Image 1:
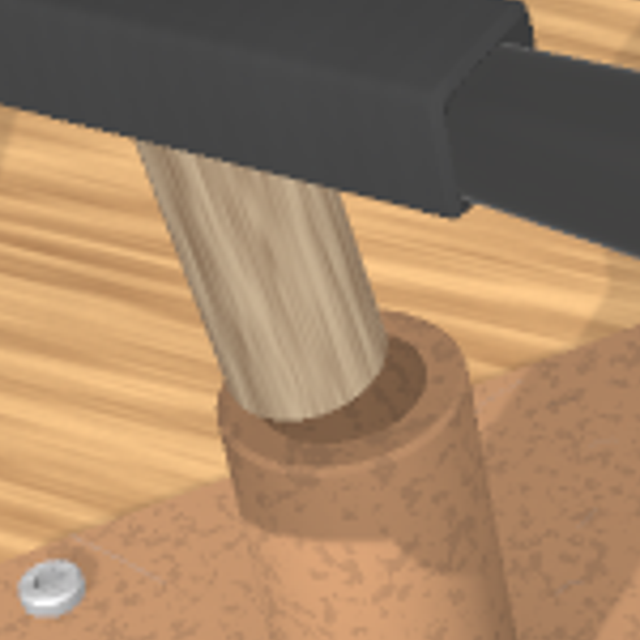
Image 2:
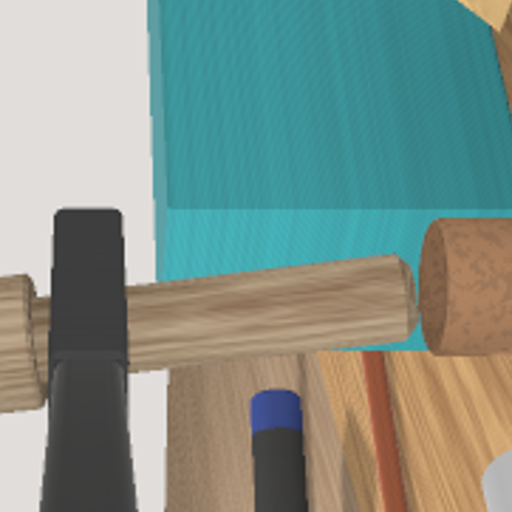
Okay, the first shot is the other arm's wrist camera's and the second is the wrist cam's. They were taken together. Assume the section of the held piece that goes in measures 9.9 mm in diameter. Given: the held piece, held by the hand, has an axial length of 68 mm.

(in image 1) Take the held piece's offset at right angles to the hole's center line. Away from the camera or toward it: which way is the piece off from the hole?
toward
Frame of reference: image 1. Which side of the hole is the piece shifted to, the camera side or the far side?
The camera side, 0.6 mm.
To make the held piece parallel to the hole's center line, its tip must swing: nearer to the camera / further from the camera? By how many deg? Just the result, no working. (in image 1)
6 degrees nearer
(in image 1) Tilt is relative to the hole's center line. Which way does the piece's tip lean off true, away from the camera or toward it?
Away
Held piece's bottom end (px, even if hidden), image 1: (311,373)
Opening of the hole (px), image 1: (341,385)
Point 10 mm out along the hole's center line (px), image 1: (313,254)
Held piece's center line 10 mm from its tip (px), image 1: (269,255)
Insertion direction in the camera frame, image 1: [0.13, 0.82, 0.57]
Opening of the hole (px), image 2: (432,287)
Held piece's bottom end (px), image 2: (412,295)
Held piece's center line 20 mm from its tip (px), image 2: (233,317)
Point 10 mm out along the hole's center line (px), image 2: (342,287)
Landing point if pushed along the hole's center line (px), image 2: (429,295)
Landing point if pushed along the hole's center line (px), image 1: (316,398)
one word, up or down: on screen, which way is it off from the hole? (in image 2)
down
